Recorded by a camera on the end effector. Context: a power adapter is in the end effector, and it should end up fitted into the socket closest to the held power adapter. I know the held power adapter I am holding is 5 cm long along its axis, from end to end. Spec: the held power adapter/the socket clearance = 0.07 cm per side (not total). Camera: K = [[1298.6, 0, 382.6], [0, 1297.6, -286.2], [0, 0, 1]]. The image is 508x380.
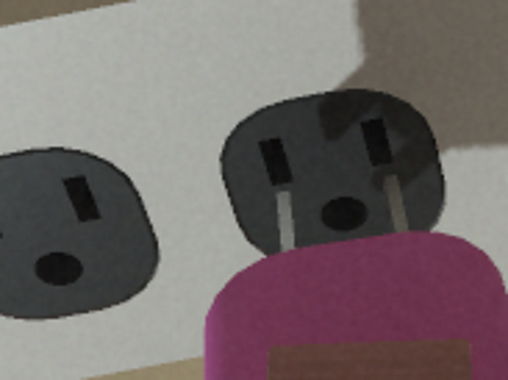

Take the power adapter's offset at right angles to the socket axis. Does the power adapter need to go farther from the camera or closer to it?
Closer to the camera, by 1 mm.
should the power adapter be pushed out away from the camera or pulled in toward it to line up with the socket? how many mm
pulled in toward the camera, 1 mm
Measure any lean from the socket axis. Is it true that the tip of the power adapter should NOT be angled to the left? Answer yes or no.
yes
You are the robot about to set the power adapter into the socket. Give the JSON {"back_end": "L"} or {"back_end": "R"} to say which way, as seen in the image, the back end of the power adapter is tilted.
{"back_end": "R"}
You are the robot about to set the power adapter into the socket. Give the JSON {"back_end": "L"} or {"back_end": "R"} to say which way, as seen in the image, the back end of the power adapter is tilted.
{"back_end": "R"}
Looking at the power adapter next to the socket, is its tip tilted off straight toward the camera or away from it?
Its tip is tilted off away from the camera.
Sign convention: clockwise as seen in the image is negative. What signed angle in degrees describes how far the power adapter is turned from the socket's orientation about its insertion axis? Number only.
-8
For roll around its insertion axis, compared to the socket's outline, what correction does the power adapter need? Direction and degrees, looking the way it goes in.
Counterclockwise 8°
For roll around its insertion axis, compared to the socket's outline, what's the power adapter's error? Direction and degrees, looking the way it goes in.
Clockwise 8°
